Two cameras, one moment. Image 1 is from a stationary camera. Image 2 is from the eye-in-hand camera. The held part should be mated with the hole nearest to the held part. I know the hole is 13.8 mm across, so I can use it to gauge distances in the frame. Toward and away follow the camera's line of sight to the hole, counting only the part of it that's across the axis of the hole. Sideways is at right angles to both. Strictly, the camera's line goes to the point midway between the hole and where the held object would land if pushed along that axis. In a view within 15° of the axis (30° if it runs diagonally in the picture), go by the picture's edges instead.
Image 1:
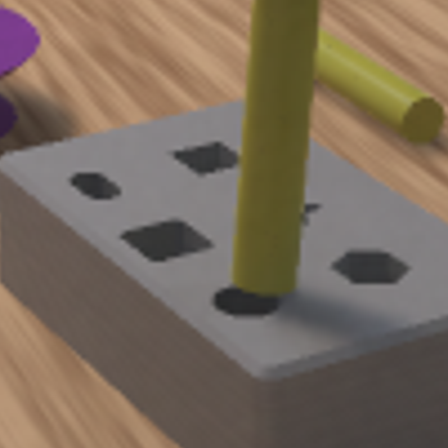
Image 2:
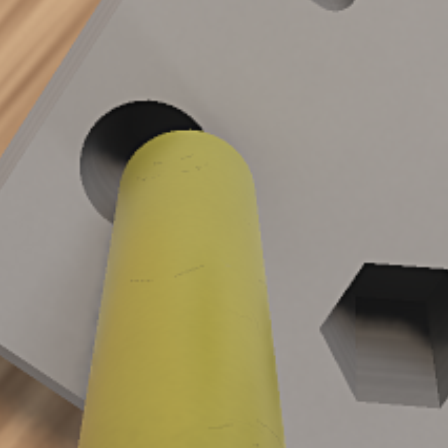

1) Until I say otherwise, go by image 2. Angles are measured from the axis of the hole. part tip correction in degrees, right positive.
6
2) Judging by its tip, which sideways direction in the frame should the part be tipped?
Right
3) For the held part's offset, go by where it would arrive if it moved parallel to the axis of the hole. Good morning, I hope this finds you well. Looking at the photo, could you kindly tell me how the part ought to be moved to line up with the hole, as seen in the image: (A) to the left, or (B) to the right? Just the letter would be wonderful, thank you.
A
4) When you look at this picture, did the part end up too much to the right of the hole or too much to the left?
right
